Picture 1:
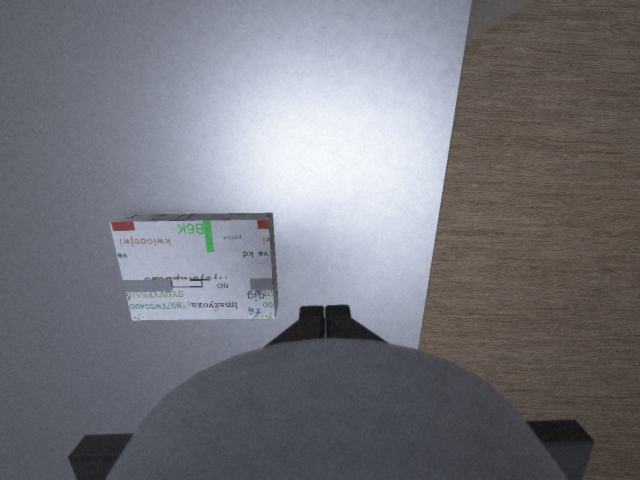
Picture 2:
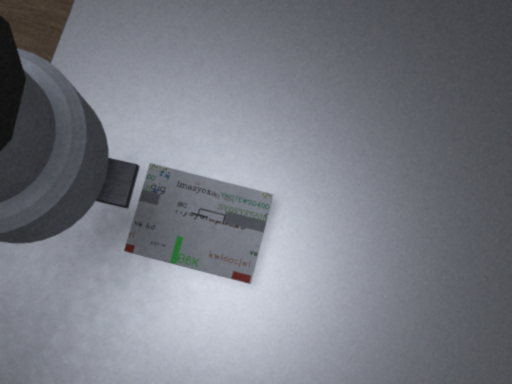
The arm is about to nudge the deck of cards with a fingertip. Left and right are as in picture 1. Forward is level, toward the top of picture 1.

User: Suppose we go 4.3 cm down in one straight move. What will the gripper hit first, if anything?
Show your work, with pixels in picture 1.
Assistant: Path of the gripper's tip: (325, 319) to (323, 276)
Height above the table: 7.9 cm to 3.6 cm
Nothing is in the way.
Answer: Nothing
